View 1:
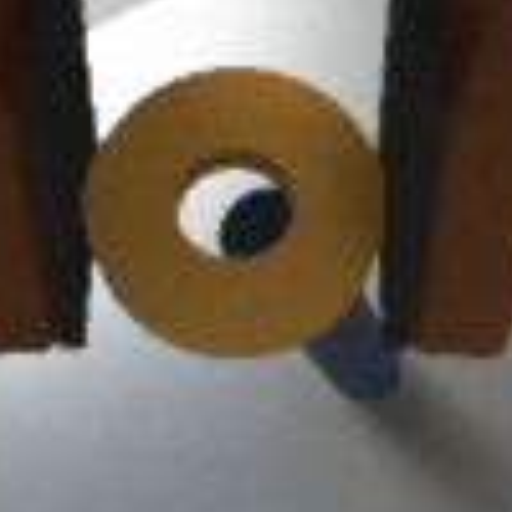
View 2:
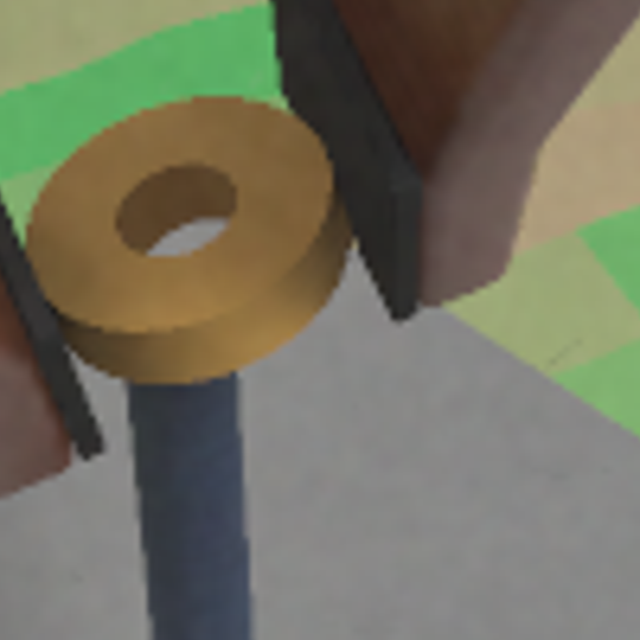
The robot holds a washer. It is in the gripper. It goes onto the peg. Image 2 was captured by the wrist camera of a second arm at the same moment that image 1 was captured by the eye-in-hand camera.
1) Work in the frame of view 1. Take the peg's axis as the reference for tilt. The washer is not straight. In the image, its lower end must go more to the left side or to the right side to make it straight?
right
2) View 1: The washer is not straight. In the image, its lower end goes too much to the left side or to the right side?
left
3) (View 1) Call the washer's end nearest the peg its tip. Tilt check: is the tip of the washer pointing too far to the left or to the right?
left
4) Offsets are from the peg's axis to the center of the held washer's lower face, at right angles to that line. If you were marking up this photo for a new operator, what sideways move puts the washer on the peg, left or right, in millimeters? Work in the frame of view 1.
Right, 2 mm
